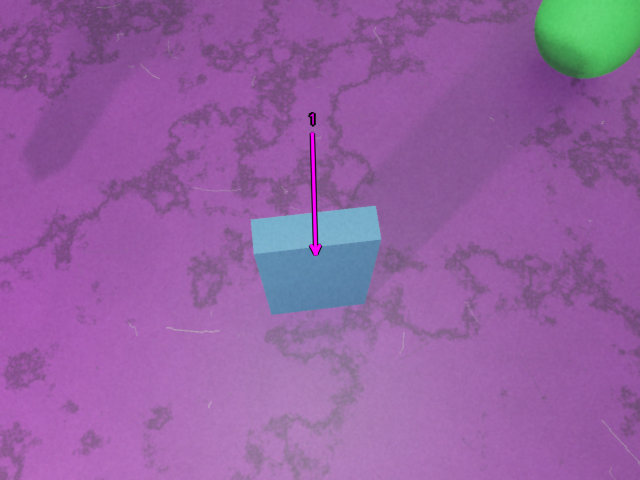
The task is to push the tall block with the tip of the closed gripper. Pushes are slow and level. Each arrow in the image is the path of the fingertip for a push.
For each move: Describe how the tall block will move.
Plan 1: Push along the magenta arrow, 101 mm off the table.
It starts to tip over.
